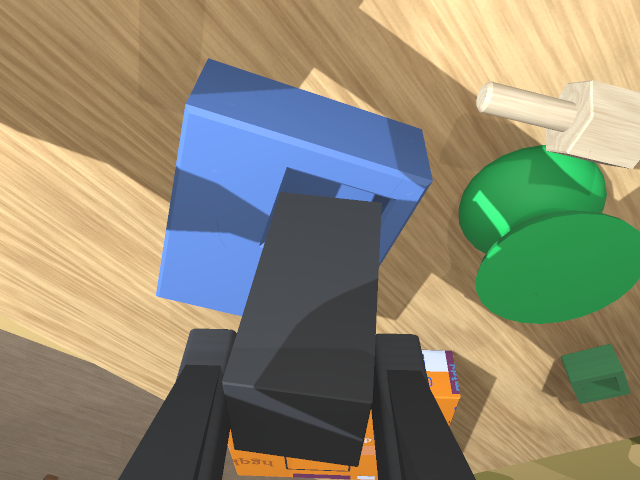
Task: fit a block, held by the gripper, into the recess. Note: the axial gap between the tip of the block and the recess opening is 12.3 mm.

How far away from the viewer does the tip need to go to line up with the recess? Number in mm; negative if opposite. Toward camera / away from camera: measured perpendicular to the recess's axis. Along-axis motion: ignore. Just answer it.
7.2

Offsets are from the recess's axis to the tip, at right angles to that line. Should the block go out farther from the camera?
Yes

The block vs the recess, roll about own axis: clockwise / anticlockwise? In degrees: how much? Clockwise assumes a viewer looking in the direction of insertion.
anticlockwise, 16°

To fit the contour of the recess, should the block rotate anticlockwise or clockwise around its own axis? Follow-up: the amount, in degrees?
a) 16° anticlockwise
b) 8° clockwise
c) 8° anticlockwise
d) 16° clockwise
d

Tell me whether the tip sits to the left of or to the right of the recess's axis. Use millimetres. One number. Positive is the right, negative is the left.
1.4

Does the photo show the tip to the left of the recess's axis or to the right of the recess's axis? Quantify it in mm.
right, 1.4 mm

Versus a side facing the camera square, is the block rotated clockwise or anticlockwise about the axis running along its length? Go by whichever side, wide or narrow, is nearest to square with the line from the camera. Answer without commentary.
anticlockwise

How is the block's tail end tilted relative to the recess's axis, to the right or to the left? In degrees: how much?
left, 5°

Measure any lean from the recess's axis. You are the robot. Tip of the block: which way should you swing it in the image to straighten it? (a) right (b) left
b

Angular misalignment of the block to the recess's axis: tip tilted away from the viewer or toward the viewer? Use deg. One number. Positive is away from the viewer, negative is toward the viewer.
1
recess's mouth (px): (324, 224)
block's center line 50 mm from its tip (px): (301, 392)
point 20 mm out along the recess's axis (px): (321, 271)
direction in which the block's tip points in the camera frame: [0.12, -0.67, 0.74]
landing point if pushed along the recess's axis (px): (329, 207)
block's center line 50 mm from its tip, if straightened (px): (321, 396)
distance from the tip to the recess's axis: 7.3 mm
